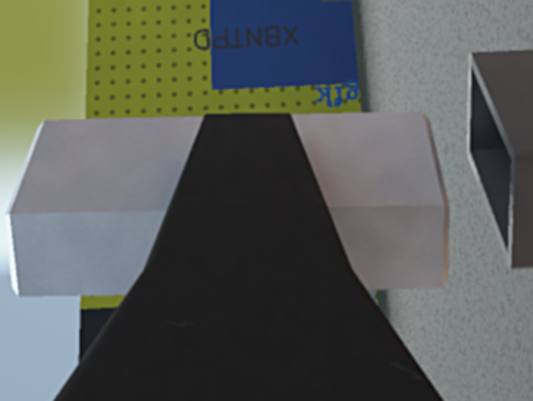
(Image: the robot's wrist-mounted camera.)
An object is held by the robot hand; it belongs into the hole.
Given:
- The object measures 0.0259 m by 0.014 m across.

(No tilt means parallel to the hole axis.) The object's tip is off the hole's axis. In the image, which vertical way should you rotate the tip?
Up
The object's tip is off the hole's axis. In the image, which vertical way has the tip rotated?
Down
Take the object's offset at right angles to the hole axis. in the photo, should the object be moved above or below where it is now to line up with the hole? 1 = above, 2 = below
1
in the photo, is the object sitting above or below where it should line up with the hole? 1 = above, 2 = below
2
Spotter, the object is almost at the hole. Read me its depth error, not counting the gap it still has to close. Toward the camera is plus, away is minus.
-5.9 mm
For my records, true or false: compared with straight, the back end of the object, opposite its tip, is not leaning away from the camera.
False
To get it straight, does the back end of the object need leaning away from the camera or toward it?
Toward the camera
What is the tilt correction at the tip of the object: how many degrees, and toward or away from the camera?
2° away from the camera
